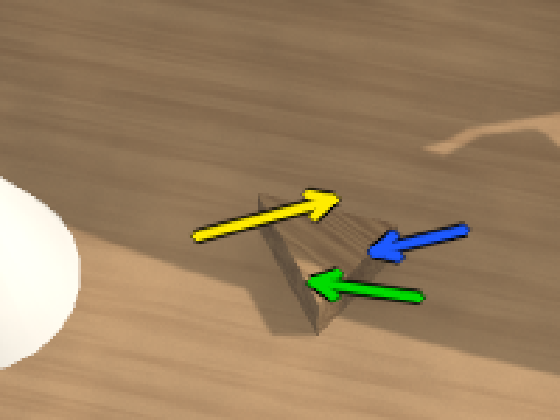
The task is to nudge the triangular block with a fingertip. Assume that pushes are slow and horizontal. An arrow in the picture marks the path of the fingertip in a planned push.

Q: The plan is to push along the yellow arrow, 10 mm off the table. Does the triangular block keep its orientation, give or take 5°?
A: No
